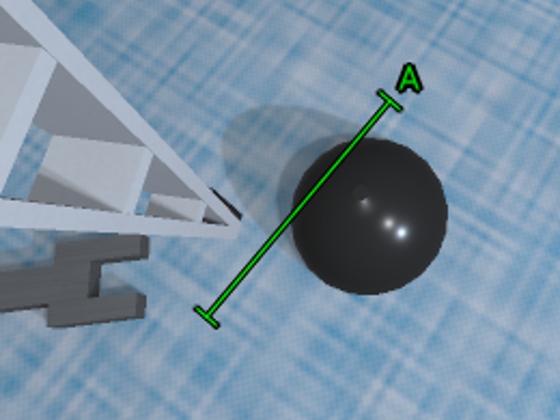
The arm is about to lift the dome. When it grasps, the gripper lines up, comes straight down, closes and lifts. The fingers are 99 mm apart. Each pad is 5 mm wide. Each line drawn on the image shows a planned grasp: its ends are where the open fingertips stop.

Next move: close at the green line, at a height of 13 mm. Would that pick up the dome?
No
